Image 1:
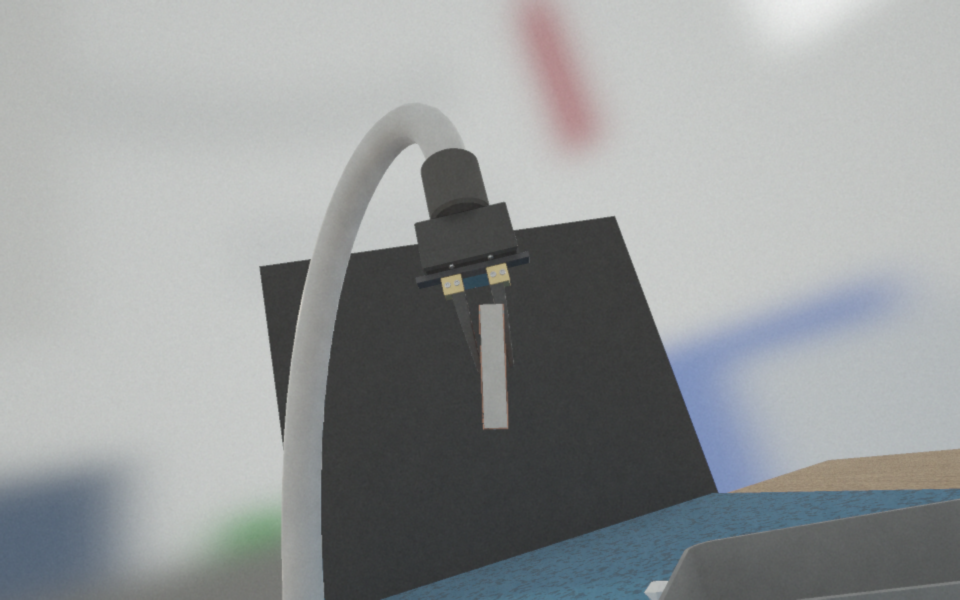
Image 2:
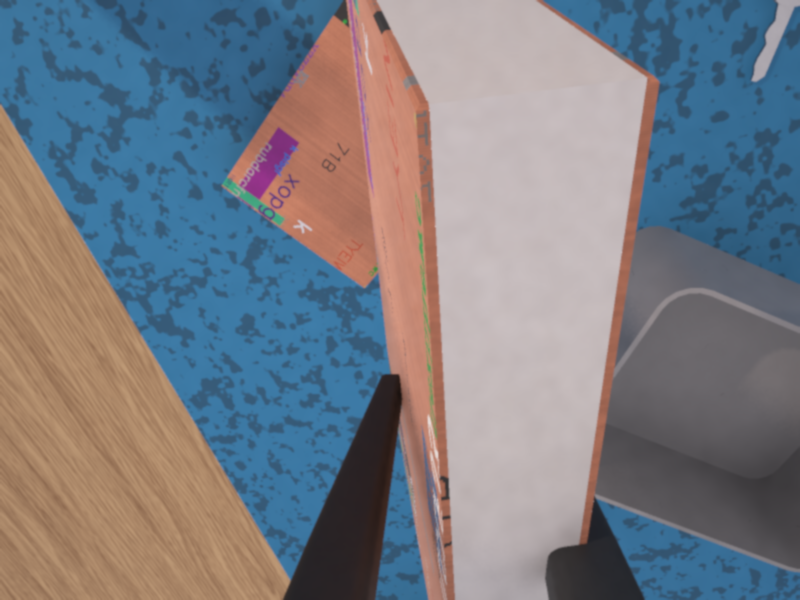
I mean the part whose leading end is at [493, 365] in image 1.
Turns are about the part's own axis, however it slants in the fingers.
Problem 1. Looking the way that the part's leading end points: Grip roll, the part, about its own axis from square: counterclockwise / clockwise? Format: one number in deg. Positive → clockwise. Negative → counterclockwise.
-11.1
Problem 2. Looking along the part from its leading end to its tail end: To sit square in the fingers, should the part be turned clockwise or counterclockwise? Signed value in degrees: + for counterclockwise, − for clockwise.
11.1
